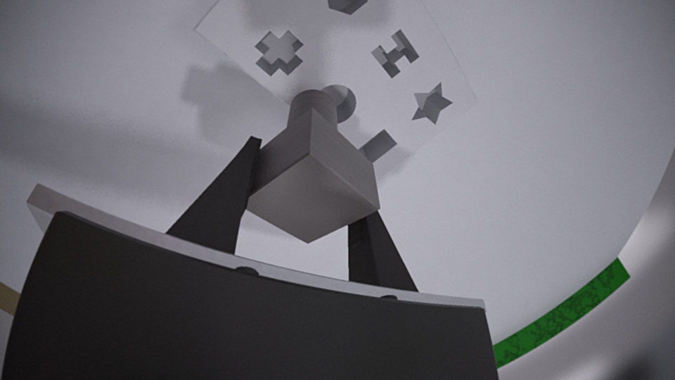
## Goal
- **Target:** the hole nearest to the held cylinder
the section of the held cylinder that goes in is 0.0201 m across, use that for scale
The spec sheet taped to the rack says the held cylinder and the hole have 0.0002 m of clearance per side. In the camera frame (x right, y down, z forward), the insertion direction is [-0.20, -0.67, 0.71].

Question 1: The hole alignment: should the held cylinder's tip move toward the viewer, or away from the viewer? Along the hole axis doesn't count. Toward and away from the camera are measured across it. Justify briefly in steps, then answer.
Leading end at (313, 109), hole at (334, 105)
Gap along the axis ≈ 5.9 mm
Pushed straight in, it lands at (311, 103)
Its miss has a component of 9.5 px toward the viewer
Scale that way ≈ 1.94 px/mm
Offset = 9.5 / 1.94 = 4.9 mm
=> Away
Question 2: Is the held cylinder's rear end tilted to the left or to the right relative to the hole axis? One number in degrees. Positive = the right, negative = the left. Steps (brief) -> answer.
Leading end at (313, 109)
50 mm back along its center line: (308, 200)
If it were straight, that would be at (336, 186)
The difference has a component of 32.0 px to the left
At about 3.34 px/mm, that's 32.0 / 3.34 = 9.6 mm
Its rear end leans asin(9.6 / 50) = 11° that way, so its leading end points to the right
=> -11
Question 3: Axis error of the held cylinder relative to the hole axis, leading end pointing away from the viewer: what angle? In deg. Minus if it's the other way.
-3
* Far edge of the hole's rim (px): (340, 122)
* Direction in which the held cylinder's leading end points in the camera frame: [-0.03, -0.75, 0.66]
